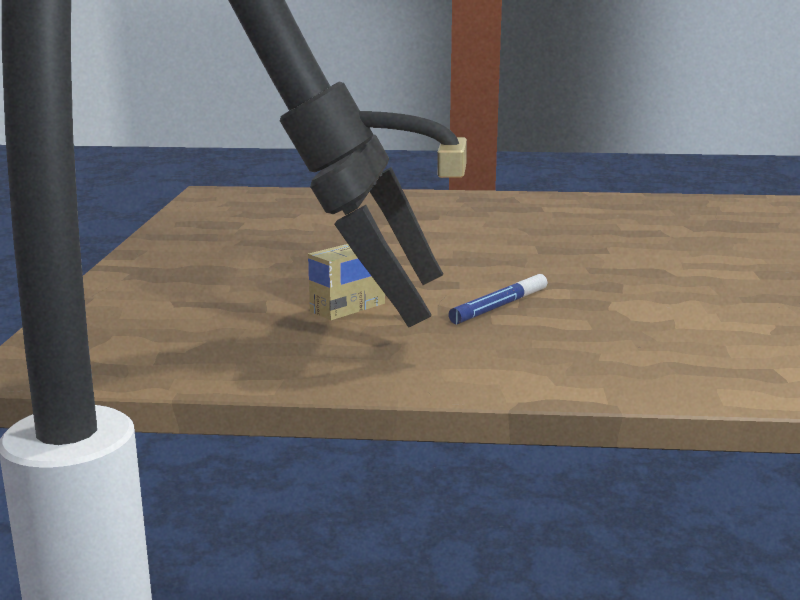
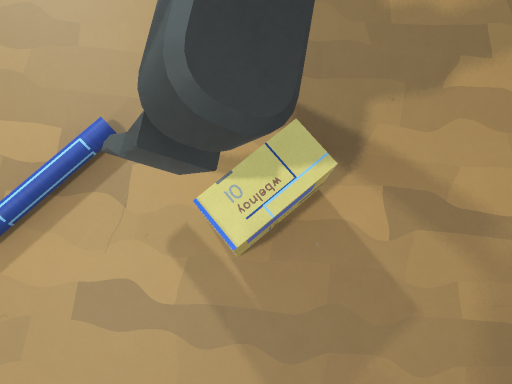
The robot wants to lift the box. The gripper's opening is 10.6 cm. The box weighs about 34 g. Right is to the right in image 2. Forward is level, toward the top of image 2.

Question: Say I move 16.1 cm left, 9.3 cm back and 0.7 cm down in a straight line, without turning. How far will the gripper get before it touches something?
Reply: All the way
